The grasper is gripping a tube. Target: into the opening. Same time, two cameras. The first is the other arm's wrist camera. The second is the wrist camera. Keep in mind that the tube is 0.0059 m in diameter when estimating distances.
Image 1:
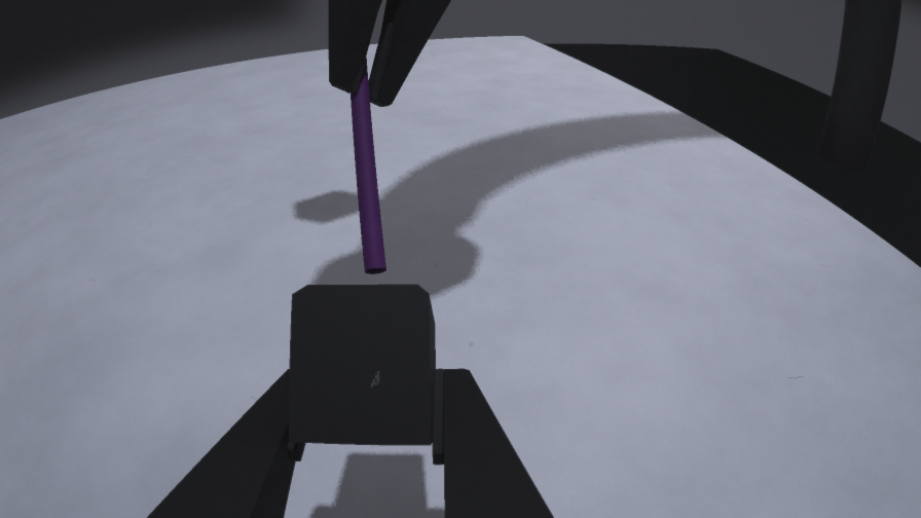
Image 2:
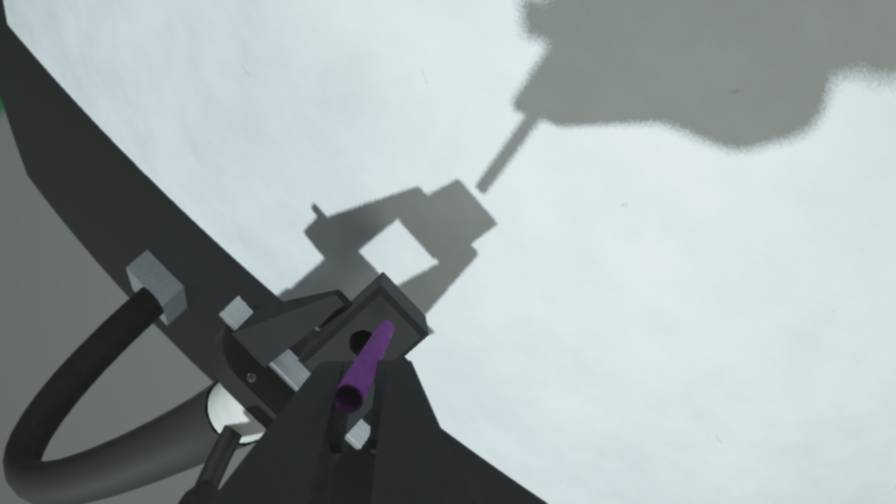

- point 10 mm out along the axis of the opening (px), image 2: [361, 352]
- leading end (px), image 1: [375, 270]
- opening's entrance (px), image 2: [363, 343]

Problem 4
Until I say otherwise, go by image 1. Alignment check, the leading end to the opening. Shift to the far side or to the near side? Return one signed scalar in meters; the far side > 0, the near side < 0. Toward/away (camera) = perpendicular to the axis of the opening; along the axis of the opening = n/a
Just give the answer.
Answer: -0.0130

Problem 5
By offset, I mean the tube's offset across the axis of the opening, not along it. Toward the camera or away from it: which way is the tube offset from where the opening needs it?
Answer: Away
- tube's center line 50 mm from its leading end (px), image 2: [369, 359]
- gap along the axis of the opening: 0.0112 m
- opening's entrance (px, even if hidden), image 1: [369, 303]

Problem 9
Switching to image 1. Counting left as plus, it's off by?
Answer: -1.3 mm

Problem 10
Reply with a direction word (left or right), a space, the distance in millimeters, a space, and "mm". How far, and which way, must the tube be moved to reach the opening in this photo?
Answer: left 1.3 mm
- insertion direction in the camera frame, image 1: [0.02, 0.97, -0.25]
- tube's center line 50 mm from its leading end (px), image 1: [361, 113]
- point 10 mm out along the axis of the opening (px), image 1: [370, 263]

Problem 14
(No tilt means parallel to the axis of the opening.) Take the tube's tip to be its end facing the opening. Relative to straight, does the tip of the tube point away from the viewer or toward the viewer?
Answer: toward
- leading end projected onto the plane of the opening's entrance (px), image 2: [386, 320]
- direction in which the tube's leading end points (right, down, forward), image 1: [0.15, 0.95, -0.28]

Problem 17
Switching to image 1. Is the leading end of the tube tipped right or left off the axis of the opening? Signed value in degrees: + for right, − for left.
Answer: 7

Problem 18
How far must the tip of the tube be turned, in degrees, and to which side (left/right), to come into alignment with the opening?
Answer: 7 degrees, left
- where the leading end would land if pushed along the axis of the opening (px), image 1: [374, 312]
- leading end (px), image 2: [386, 328]
